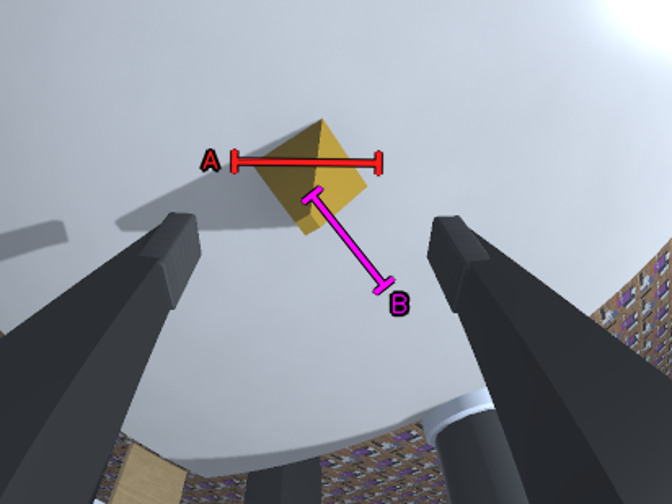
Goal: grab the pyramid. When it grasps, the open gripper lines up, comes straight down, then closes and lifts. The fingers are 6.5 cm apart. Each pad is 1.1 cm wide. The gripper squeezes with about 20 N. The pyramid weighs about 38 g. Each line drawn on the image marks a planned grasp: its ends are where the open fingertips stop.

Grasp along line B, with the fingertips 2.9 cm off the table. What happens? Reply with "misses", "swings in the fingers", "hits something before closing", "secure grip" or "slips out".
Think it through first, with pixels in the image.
Open fingertips: (312, 195) and (384, 285)
Way in: a finger hits the pyramid at (313, 217).
Answer: hits something before closing
